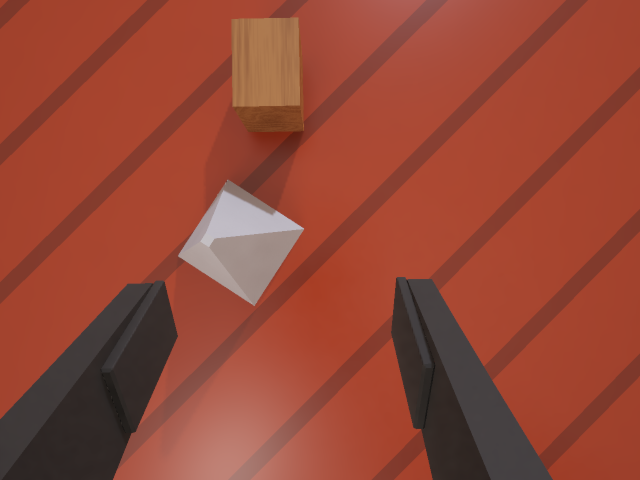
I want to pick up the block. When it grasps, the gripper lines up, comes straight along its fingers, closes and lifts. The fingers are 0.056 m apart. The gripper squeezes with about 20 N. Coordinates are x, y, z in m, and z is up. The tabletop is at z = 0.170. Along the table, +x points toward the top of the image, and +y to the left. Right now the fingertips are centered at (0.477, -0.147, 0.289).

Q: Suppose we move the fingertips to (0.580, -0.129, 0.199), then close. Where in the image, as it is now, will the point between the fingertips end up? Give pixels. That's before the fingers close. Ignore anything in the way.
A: (263, 66)

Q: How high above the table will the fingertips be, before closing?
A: 0.029 m

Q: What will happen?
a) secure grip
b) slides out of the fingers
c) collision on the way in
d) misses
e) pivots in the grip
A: a

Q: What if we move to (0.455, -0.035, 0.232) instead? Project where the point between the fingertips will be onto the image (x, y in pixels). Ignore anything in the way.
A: (12, 339)

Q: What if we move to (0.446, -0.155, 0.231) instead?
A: (317, 363)

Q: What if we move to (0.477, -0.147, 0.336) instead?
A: (249, 358)
